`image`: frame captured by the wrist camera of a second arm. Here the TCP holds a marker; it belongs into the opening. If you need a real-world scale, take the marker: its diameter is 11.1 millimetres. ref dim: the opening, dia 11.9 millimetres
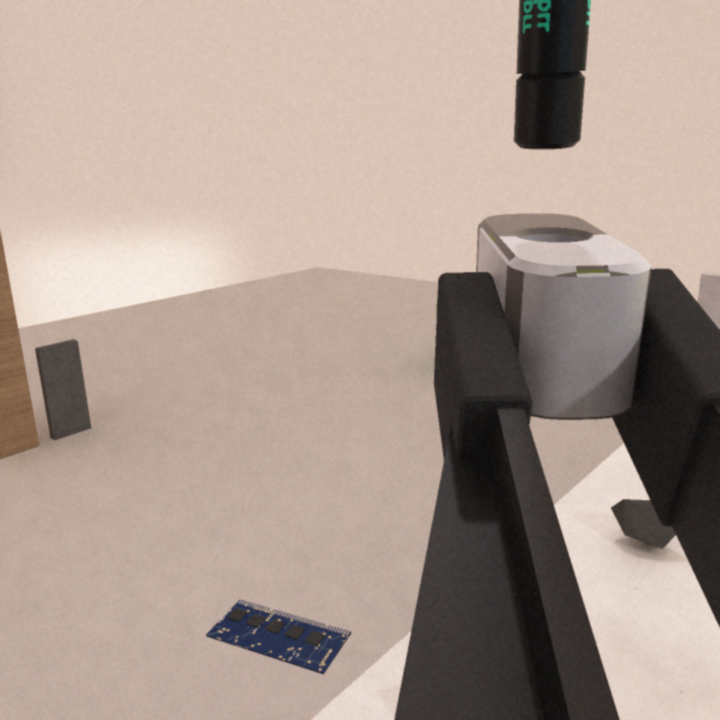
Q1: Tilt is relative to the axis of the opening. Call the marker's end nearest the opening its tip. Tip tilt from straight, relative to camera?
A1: 2° away from the camera.
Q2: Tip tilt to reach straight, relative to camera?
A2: 2° toward the camera.
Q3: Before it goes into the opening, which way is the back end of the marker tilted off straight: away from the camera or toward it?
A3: The back end is tilted 2° toward the camera.
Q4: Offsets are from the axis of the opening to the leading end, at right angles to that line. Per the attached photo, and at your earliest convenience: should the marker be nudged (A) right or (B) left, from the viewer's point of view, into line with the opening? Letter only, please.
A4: A
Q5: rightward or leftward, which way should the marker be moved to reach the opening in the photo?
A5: rightward
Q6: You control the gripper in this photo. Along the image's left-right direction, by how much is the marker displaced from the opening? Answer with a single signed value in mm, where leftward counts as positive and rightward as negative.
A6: +2.3 mm
